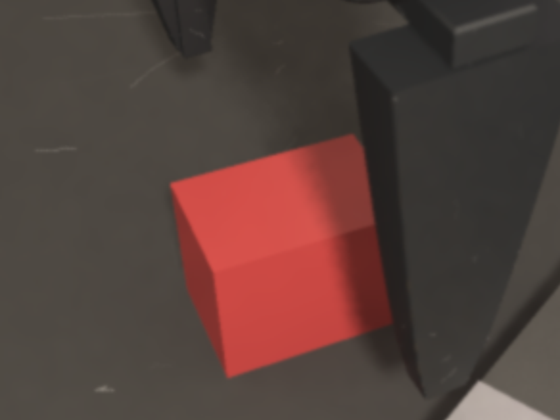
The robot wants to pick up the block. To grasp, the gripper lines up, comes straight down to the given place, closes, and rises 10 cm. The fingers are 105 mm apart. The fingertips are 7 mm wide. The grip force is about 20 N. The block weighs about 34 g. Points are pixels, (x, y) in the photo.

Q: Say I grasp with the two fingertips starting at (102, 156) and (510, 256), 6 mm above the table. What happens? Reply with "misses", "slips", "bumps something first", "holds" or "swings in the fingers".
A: slips
